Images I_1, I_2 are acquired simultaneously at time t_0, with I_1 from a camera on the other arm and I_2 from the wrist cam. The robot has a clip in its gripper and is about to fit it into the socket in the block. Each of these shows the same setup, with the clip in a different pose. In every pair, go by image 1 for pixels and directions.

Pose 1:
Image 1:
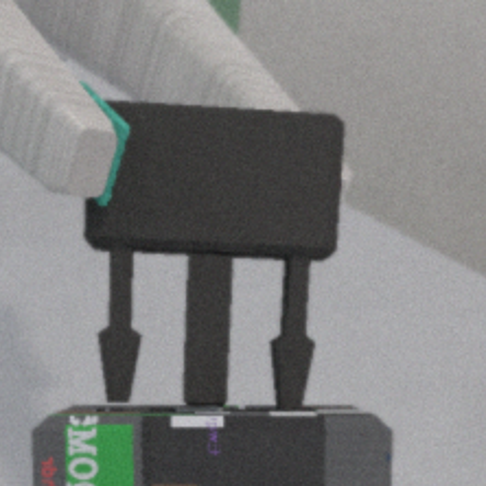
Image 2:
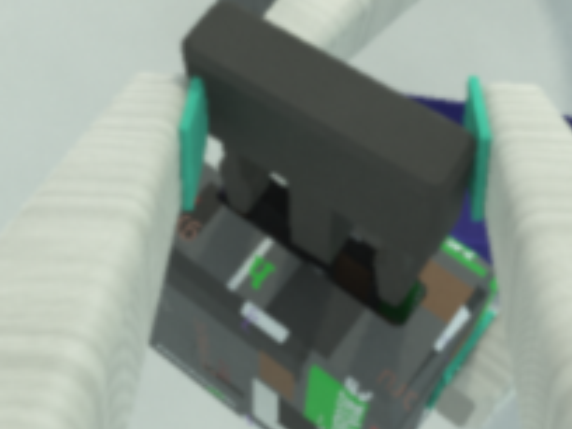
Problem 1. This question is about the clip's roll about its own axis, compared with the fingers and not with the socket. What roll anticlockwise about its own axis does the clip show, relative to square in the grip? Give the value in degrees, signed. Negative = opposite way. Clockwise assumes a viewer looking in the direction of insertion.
-31
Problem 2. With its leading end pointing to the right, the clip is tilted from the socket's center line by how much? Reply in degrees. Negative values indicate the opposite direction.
-2
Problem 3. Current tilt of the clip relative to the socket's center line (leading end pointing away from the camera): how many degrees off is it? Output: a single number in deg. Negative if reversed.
-1

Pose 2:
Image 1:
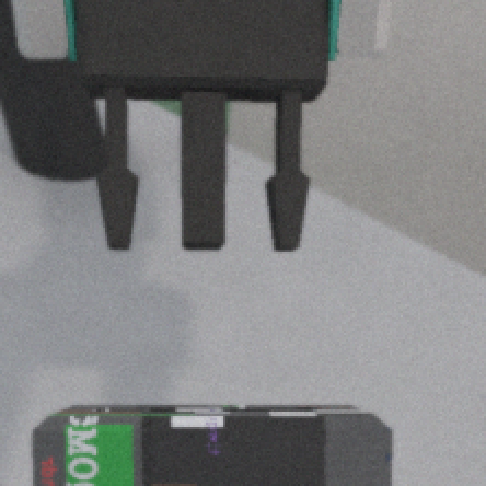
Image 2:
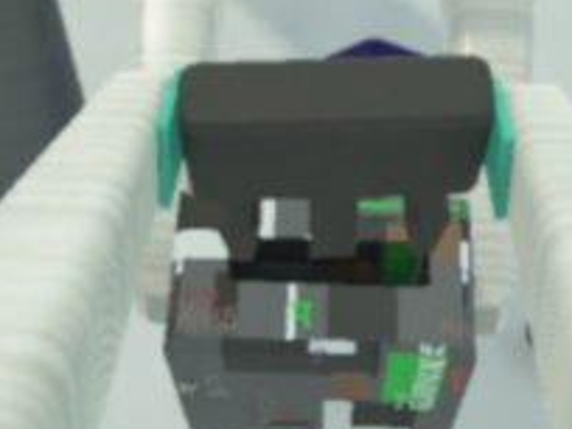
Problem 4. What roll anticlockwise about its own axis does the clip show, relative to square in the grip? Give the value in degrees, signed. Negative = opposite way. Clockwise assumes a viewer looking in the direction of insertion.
4
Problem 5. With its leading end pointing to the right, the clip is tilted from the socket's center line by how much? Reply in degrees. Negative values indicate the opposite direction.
0
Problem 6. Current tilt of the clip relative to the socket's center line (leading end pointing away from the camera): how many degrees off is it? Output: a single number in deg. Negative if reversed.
0

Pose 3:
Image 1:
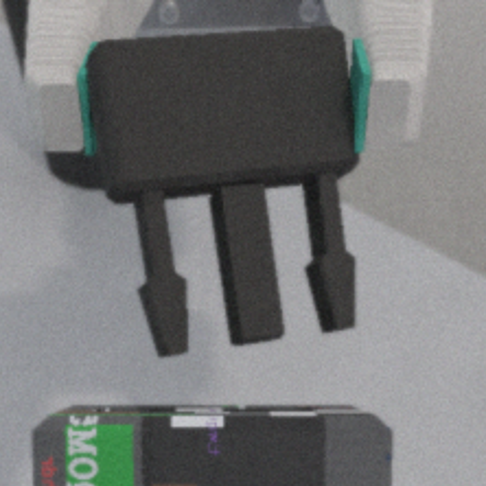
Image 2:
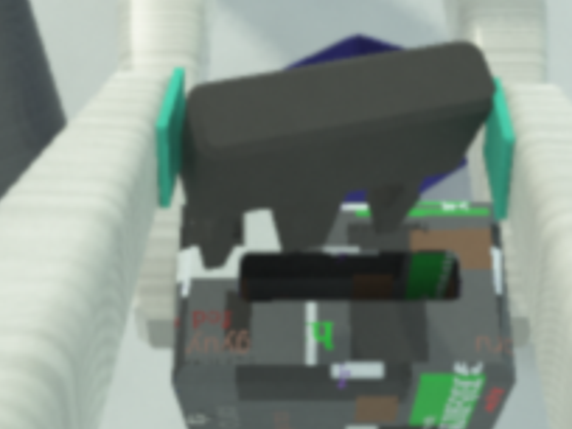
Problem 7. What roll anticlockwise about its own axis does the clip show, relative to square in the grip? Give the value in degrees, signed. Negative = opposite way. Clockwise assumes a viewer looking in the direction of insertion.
18
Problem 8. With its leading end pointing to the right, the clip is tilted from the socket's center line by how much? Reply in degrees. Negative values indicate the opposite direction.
9
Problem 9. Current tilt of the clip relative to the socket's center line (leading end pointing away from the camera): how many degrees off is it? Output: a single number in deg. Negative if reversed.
-2

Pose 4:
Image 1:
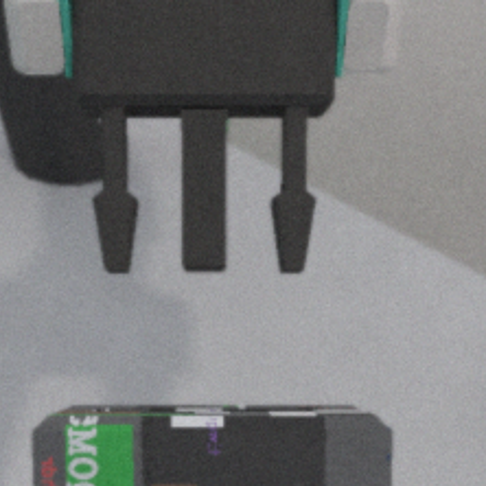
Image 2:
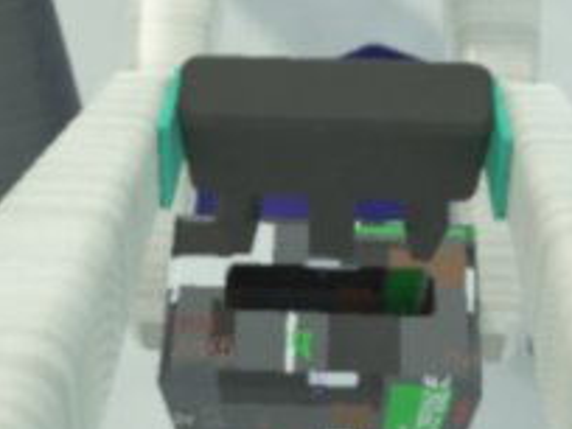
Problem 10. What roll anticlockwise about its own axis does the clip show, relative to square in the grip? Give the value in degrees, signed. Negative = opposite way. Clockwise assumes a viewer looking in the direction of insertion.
0
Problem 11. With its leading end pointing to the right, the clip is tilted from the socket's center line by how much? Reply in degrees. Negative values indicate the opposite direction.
0
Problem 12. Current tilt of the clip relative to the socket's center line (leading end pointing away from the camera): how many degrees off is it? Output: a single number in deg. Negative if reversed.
0

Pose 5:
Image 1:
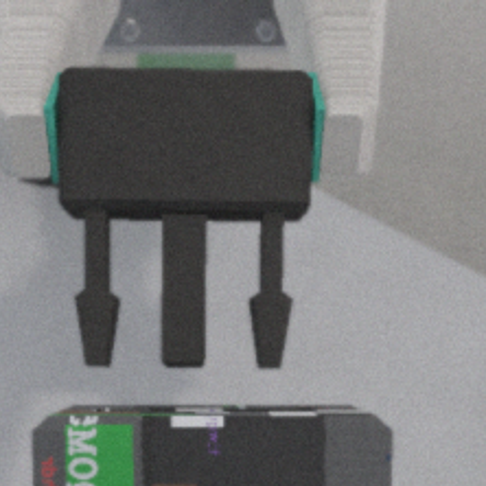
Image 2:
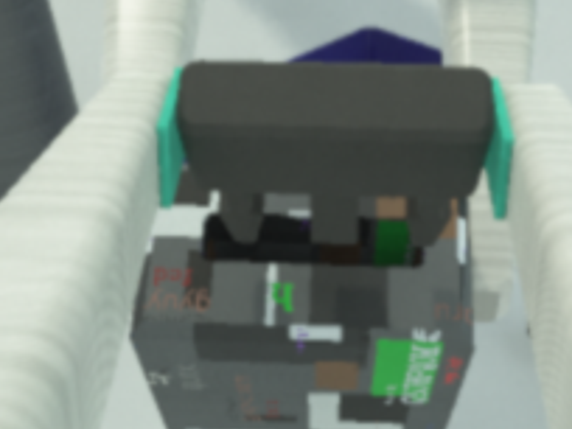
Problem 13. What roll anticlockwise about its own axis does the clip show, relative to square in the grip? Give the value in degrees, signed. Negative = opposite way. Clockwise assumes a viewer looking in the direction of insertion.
0
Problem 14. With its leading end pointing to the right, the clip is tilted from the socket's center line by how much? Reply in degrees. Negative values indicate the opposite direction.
-1
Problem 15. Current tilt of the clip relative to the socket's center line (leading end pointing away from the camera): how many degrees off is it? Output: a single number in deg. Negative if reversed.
-4

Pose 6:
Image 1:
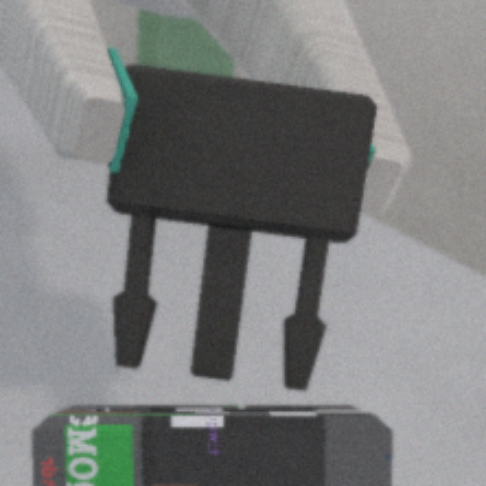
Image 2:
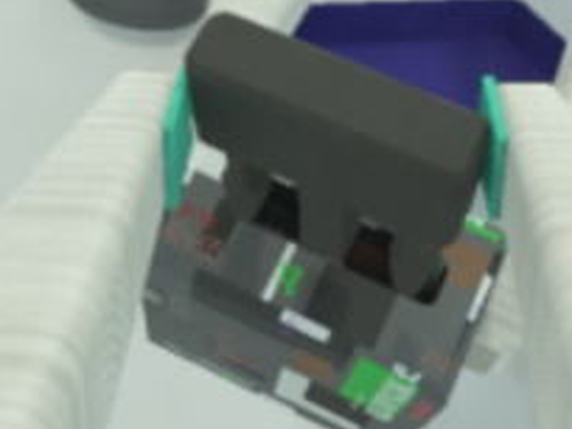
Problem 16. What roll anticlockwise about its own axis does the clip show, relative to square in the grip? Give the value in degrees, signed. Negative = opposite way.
-24
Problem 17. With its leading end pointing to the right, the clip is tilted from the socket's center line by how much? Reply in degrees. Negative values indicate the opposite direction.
-7
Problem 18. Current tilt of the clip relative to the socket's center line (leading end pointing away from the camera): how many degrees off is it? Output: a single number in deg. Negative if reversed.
3
